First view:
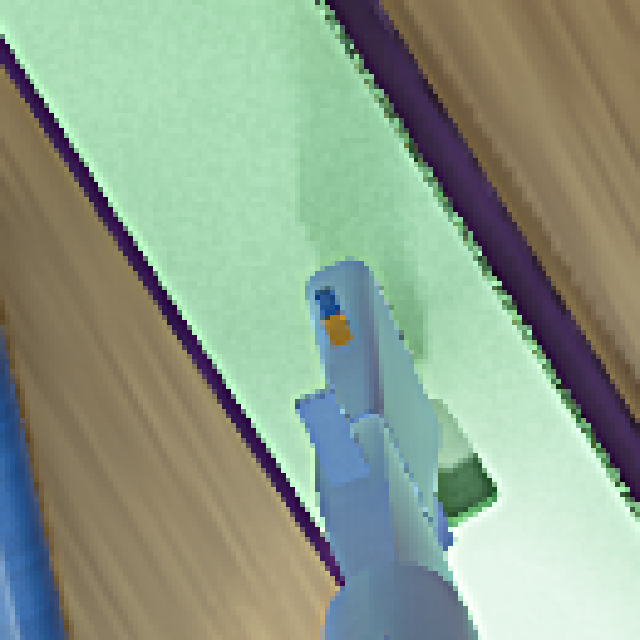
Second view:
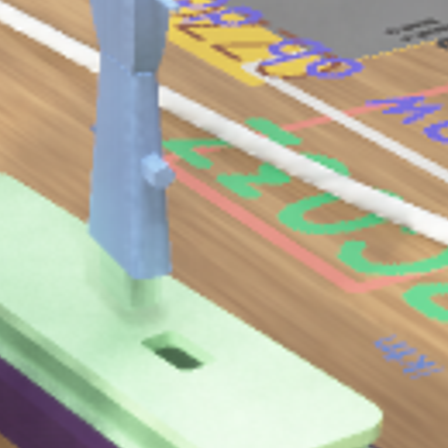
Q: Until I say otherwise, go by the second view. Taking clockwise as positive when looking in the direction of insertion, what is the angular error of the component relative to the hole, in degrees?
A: 8°
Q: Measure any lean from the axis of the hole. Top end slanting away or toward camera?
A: toward
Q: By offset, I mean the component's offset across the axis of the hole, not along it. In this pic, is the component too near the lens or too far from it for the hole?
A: Too far
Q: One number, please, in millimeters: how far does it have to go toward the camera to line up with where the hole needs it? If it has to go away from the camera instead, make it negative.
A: +12.4 mm
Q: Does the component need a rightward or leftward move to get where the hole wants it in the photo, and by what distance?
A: Rightward, 6.5 mm
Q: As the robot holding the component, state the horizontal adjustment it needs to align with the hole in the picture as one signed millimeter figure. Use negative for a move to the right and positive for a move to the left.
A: -6.5 mm
